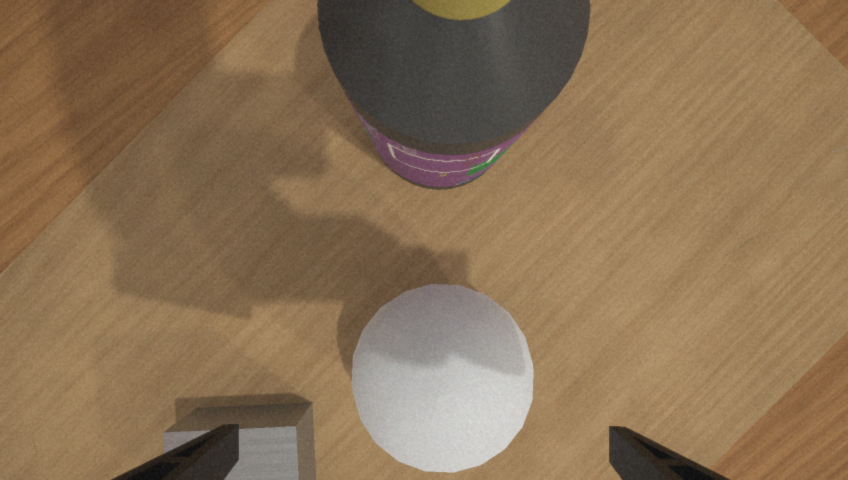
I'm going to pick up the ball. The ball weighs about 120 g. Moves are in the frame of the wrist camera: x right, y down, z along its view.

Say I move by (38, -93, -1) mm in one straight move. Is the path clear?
No

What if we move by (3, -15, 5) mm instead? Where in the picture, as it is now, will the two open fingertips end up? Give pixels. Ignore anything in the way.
(256, 380) and (612, 381)

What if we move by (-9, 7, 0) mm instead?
(204, 468) and (574, 470)

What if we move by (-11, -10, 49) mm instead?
(261, 358) and (528, 360)

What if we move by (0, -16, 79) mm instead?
(310, 325) and (537, 326)
